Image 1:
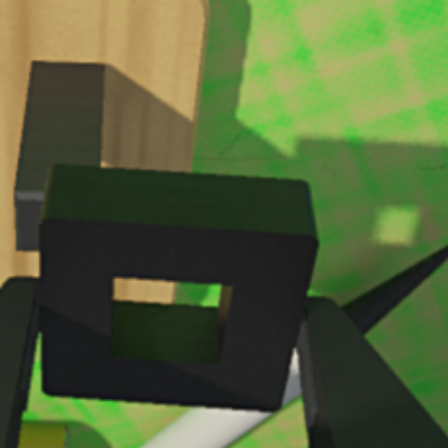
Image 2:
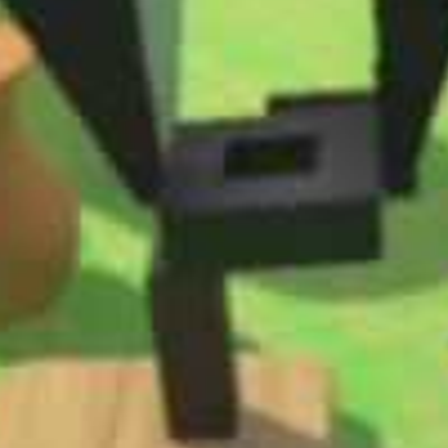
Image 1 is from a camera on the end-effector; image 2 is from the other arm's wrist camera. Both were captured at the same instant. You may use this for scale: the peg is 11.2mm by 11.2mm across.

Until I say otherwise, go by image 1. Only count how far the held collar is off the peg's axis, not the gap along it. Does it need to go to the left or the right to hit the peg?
left

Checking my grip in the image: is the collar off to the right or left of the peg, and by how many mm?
Right, 14.9 mm

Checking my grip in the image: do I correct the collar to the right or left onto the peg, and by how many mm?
Left, 14.9 mm

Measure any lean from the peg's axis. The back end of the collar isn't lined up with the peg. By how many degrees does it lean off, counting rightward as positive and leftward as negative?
-2°

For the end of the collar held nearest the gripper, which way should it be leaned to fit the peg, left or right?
right

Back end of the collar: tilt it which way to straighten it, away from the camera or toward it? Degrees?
Away from the camera, 3°

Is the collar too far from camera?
Yes
